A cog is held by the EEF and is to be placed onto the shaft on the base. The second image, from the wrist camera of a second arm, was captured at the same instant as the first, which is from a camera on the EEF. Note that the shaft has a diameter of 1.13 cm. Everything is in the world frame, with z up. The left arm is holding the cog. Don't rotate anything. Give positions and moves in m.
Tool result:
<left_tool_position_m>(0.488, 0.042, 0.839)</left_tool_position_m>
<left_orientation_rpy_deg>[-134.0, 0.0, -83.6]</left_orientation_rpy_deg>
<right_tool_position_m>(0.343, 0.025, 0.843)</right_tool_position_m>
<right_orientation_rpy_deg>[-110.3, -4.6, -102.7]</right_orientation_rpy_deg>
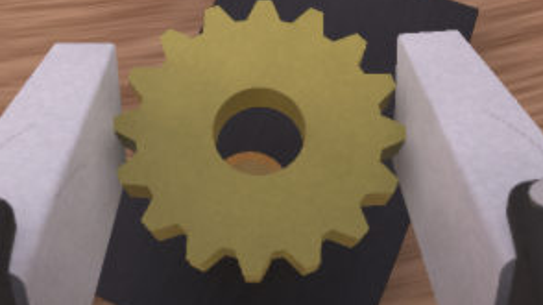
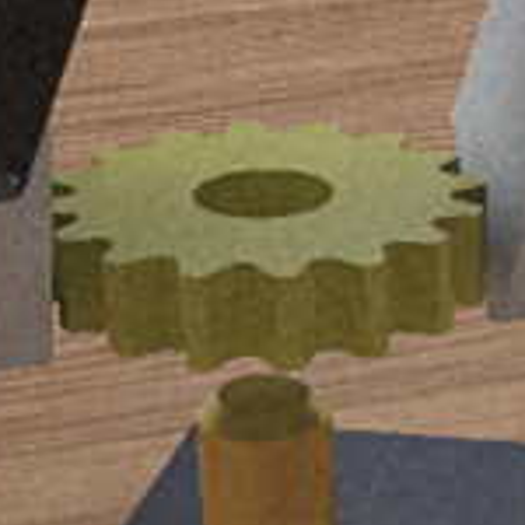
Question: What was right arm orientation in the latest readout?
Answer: [-110.3, -4.6, -102.7]
